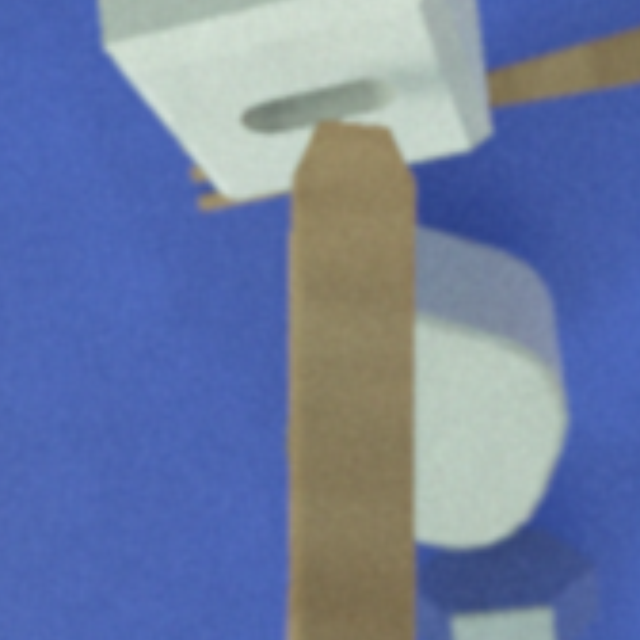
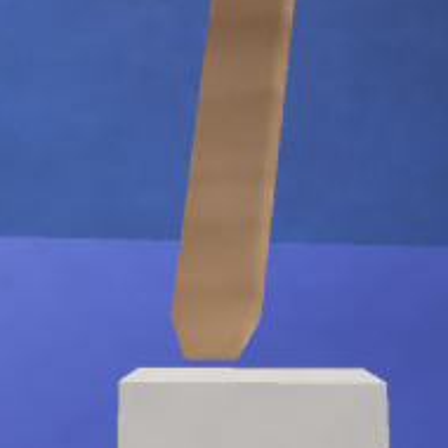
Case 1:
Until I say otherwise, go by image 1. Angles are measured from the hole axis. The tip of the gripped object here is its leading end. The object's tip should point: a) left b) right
a

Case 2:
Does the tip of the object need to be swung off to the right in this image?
No.

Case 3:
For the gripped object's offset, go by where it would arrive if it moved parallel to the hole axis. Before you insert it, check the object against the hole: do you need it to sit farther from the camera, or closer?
Farther

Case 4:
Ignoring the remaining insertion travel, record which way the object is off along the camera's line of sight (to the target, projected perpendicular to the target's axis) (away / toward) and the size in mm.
Toward, 2.8 mm

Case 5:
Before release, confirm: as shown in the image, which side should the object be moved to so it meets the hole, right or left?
Left

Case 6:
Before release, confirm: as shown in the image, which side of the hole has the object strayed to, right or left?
Right

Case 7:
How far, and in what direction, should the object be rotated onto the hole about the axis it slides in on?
26 degrees counterclockwise

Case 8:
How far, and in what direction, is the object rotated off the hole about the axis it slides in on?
26 degrees clockwise
